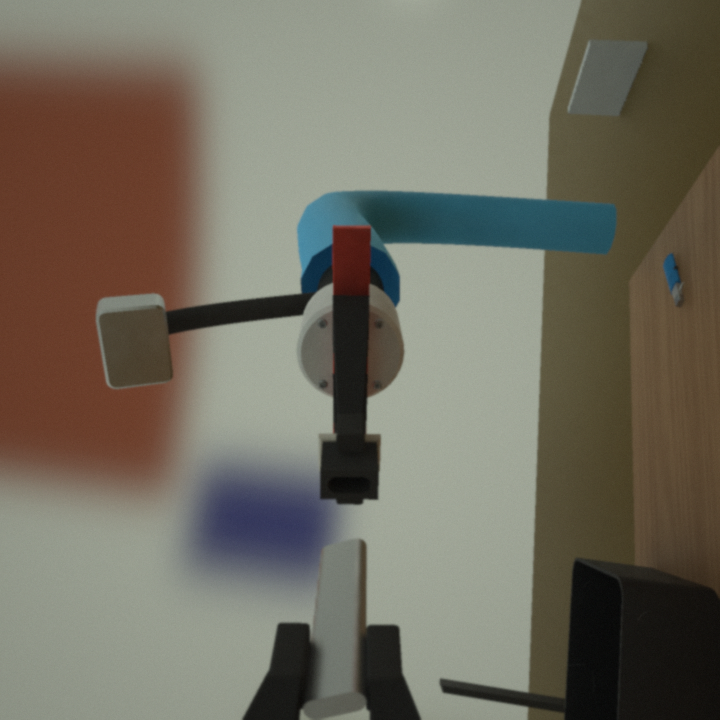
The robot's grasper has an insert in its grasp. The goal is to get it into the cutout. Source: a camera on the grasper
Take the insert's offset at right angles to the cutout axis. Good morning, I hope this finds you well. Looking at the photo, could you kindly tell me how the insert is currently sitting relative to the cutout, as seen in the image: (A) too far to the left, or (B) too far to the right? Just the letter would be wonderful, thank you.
A
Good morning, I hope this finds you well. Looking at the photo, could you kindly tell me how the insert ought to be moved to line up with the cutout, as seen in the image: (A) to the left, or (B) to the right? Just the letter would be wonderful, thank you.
B
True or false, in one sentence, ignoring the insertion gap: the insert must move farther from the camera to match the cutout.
False, it must not move farther from the camera.
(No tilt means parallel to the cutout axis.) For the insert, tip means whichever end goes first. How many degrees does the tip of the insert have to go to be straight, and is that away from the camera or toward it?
2°, toward the camera
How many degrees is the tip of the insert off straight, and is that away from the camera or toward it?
2°, away from the camera
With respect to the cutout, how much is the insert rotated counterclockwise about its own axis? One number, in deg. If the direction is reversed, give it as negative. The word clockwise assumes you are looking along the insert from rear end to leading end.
18
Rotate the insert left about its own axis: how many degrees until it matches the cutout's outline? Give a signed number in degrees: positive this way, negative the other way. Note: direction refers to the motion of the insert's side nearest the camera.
-18
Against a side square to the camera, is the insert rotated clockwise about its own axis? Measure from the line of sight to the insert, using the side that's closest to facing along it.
No
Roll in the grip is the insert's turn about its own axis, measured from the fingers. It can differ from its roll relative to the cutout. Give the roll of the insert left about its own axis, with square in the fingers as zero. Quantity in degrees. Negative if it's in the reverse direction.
18
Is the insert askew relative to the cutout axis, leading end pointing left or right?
Right
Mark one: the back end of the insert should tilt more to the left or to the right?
right
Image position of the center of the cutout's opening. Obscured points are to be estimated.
(349, 485)
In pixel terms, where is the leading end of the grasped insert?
(343, 549)
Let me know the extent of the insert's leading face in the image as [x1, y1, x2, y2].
[321, 538, 366, 560]
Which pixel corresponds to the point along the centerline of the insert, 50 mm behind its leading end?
(335, 691)
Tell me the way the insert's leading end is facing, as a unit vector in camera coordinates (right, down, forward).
[0.01, -0.34, 0.94]
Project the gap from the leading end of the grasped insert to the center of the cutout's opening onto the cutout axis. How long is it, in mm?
30.1 mm
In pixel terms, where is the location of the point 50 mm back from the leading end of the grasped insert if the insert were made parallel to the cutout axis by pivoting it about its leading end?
(341, 696)
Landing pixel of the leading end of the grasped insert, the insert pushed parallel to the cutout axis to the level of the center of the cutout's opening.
(344, 492)
